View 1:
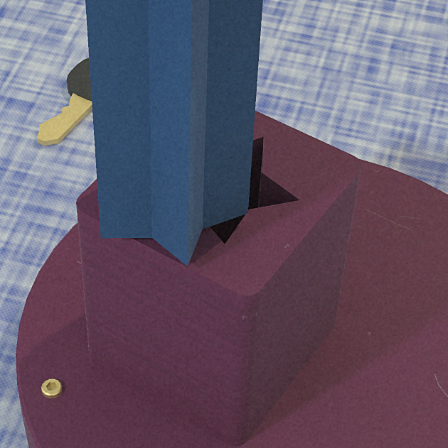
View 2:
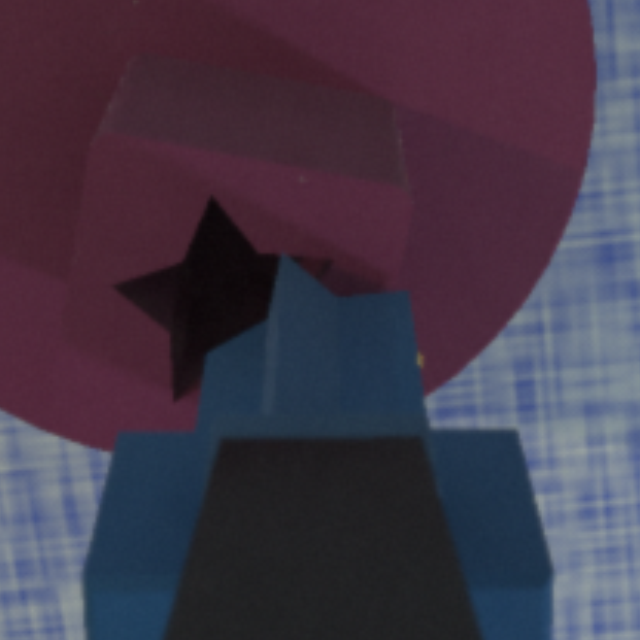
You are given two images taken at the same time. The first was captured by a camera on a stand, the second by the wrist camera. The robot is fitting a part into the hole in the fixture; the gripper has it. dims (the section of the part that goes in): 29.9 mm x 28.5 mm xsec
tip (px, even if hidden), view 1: (169, 211)
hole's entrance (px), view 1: (220, 183)
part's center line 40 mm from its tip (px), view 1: (169, 58)
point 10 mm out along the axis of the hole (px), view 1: (222, 148)
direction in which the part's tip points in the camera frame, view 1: [0.00, 0.64, 0.77]
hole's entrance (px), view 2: (227, 307)
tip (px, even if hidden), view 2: (318, 350)
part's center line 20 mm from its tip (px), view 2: (318, 403)
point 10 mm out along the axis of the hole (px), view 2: (224, 331)
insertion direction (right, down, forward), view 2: [-0.01, -0.33, 0.94]
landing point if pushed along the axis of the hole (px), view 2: (318, 346)
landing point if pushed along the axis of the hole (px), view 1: (169, 216)
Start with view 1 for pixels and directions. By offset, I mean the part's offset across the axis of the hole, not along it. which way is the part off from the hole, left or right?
left
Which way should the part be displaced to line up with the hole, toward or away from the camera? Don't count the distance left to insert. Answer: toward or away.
away
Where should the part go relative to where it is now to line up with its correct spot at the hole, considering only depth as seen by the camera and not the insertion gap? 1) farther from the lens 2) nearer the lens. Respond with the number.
1
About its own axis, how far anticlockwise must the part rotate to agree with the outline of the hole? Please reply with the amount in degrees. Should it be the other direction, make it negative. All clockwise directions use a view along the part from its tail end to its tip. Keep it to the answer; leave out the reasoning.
-11
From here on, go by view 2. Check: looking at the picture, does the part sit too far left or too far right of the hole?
Too far right
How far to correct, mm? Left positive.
13.1 mm
